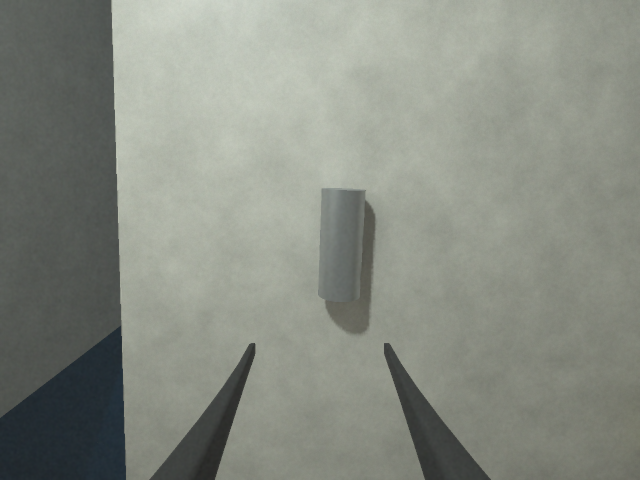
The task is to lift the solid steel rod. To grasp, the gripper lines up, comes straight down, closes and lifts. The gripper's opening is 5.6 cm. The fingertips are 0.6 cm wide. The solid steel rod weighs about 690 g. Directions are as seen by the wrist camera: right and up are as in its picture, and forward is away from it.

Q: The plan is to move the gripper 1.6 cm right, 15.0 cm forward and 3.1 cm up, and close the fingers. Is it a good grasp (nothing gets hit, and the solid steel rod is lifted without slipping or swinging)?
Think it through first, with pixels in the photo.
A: Open fingertips: (306, 258) and (371, 258)
Their height above the table: 1.1 cm
Way in: clear.
The fingers overlap it by 2.4 cm from their tips.
Width at the pads: 3.5 cm
Once gripped, the pads press on it head-on.
Weight: about 690 g
Center of mass: (341, 243), 1.5 cm horizontally from the middle of where it's gripped
The pads can hold that.
Answer: Yes

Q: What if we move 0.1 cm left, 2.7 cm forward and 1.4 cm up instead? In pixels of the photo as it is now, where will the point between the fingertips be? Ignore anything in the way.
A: (318, 304)

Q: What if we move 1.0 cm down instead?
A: (319, 370)

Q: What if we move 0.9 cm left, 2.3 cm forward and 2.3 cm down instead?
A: (301, 380)

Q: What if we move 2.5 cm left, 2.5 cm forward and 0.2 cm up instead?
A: (271, 329)
